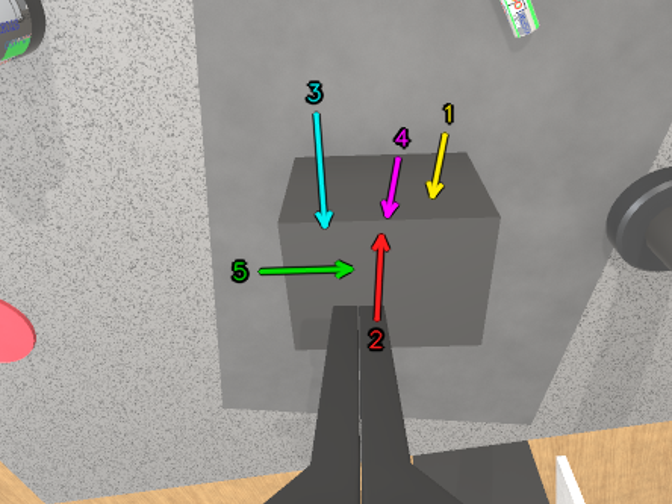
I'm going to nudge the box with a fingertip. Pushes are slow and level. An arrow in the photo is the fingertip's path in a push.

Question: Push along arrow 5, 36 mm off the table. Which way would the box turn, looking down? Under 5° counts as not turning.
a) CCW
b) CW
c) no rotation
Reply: a
